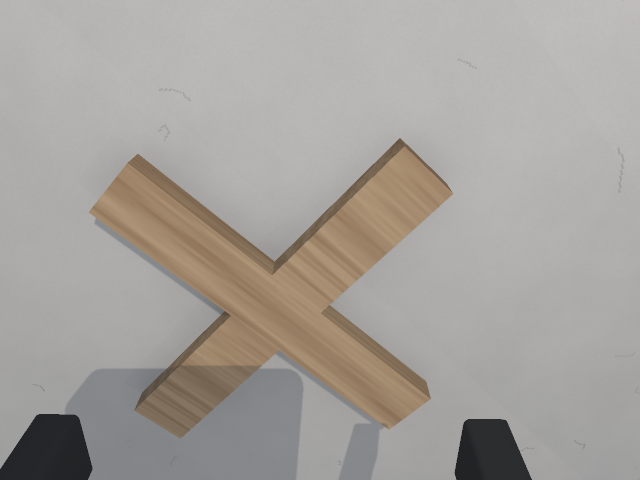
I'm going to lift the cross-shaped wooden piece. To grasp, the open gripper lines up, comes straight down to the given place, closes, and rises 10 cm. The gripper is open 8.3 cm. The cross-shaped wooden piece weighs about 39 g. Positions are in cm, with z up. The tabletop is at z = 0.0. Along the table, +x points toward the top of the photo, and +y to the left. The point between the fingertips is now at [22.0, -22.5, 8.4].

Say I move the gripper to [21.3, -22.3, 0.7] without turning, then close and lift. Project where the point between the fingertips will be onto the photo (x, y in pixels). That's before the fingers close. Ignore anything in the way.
[287, 290]

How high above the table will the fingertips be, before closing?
0.7 cm

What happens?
It's held firmly, and lifts cleanly.

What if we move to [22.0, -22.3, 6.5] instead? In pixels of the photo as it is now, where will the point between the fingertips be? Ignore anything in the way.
[272, 387]

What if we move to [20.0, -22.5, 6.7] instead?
[280, 447]

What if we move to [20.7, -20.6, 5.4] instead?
[219, 394]

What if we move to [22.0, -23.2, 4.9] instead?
[307, 346]

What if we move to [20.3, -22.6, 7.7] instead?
[282, 470]

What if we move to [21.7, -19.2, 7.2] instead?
[145, 413]
